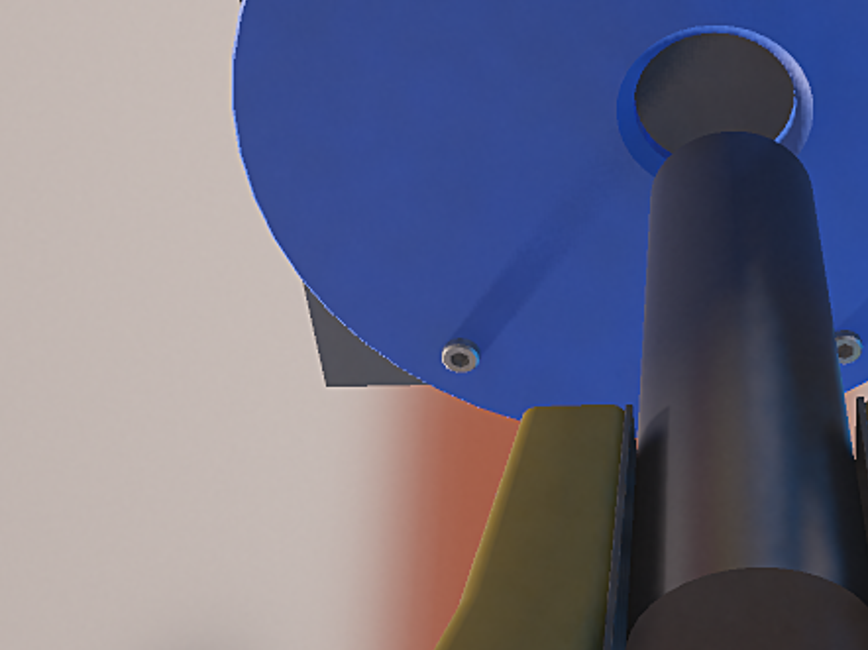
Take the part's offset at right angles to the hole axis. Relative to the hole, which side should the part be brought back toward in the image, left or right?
Left
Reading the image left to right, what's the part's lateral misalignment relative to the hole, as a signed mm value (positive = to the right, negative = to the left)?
+1.7 mm
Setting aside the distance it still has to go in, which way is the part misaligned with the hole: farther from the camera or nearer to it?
Farther
